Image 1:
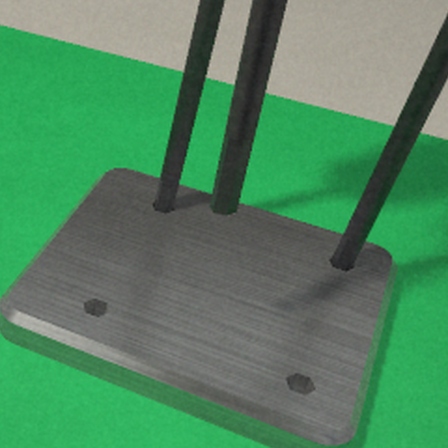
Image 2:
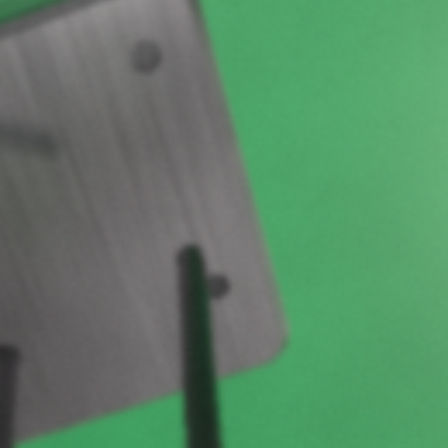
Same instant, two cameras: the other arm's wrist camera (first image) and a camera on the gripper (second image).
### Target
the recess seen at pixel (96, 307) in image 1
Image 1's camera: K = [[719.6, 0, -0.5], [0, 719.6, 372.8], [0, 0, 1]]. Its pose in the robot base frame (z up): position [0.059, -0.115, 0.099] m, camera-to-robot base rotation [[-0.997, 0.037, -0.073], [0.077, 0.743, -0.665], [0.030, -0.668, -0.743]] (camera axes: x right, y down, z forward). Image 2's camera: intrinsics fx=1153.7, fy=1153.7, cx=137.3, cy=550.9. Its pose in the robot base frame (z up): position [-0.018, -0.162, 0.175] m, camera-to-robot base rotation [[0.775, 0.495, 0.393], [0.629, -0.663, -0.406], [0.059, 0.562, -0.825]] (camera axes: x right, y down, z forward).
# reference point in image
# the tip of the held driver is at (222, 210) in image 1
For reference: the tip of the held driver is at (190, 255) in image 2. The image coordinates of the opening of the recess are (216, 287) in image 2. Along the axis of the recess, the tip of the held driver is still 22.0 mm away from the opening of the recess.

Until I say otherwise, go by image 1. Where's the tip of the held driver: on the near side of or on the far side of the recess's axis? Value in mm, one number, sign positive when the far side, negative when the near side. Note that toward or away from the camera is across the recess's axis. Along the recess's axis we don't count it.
-1.0

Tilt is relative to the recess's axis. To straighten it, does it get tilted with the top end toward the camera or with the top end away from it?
Top toward

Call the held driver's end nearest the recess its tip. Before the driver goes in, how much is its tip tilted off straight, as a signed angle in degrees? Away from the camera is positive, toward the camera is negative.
-6°
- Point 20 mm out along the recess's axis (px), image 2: (235, 347)
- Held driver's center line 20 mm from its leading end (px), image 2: (196, 344)
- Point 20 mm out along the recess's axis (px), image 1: (115, 198)
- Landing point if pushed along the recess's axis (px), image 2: (174, 197)
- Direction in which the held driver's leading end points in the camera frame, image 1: [0.00, 0.75, 0.66]

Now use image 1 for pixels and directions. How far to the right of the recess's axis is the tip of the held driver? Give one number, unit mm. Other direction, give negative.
13.9

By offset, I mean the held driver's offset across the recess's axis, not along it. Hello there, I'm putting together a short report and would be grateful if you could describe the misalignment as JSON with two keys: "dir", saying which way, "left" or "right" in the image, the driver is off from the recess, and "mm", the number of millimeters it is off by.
{"dir": "right", "mm": 13.9}

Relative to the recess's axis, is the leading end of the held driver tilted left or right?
Right
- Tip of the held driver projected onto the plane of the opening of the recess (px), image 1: (184, 331)
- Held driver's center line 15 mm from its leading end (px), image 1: (249, 92)

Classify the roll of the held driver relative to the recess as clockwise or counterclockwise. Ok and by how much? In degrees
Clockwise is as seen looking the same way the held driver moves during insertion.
Can't tell exactly from this view: probably between 22 degrees clockwise and 7 degrees counterclockwise. I'd look again from closer, or from another side.

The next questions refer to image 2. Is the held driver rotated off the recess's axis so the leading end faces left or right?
Right

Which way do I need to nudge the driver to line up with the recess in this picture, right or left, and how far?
Right, 2.0 mm

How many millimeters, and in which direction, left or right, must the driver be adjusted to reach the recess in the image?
2.0 mm, right
